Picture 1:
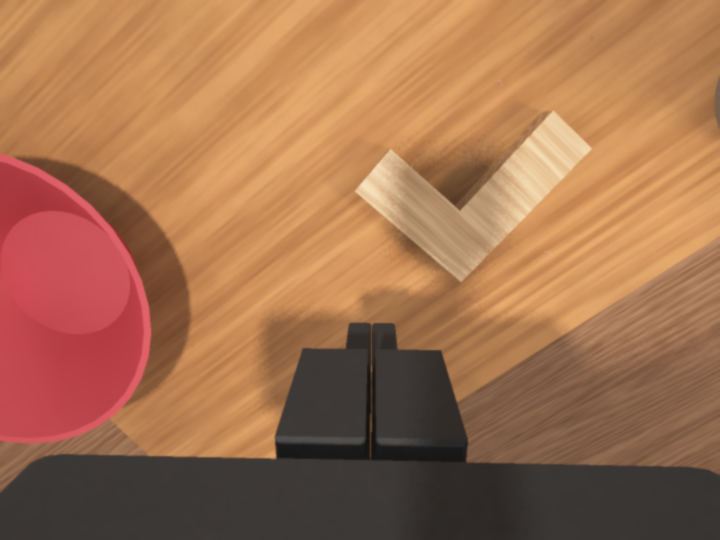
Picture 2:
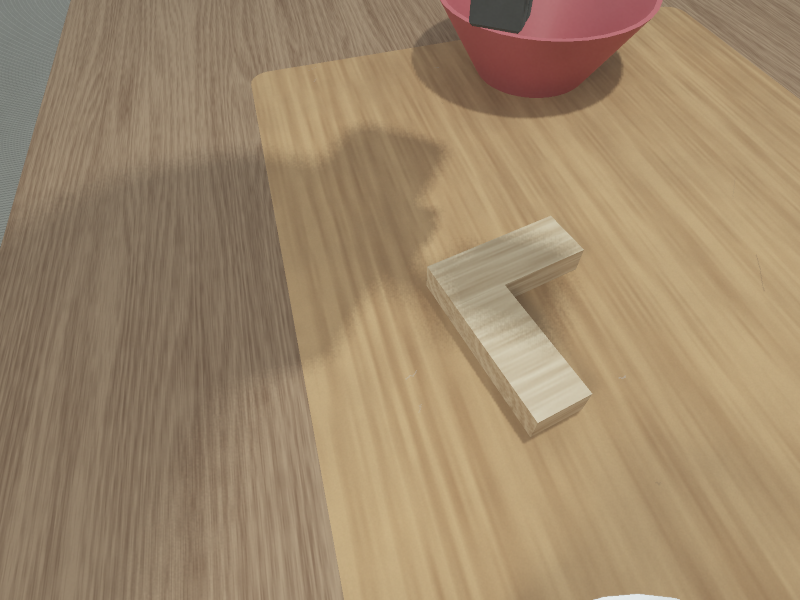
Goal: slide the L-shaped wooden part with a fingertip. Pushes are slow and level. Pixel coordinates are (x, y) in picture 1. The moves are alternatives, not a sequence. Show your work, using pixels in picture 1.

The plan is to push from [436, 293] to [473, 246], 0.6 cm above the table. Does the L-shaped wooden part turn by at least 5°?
Center of mass: [468, 198]
Looking along the push, its line passes 2.0 cm right of the center of mass.
Pushing on the right turns it counterclockwise.
Answer: Yes.

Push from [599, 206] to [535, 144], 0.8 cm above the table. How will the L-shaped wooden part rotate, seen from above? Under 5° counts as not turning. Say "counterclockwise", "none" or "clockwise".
Center of mass: [468, 198]
Looking along the push, its line passes 4.4 cm right of the center of mass.
Pushing on the right turns it counterclockwise.
Answer: counterclockwise

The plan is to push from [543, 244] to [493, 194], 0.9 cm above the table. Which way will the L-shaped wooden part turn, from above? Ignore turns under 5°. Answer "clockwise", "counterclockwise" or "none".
Center of mass: [468, 198]
Looking along the push, its line passes 1.1 cm right of the center of mass.
Pushing on the right turns it counterclockwise.
Answer: counterclockwise

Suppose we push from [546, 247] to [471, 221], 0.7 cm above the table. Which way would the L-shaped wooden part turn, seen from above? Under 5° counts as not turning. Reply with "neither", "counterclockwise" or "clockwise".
Center of mass: [468, 198]
Looking along the push, its line passes 1.1 cm left of the center of mass.
Pushing on the left turns it clockwise.
Answer: clockwise

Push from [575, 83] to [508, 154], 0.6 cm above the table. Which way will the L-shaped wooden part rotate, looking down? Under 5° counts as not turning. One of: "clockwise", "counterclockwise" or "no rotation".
Center of mass: [468, 198]
The line of the push goes through the center of mass.
That leaves almost no lever to turn it.
Answer: no rotation

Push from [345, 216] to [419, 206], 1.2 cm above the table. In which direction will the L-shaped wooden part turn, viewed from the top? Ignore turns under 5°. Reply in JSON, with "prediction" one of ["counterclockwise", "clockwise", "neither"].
Center of mass: [468, 198]
The line of the push goes through the center of mass.
The fingertip meets that side 42° from head-on, so it slides along it, and the force ends up left of the center of mass.
That turns it clockwise.
Answer: {"prediction": "clockwise"}
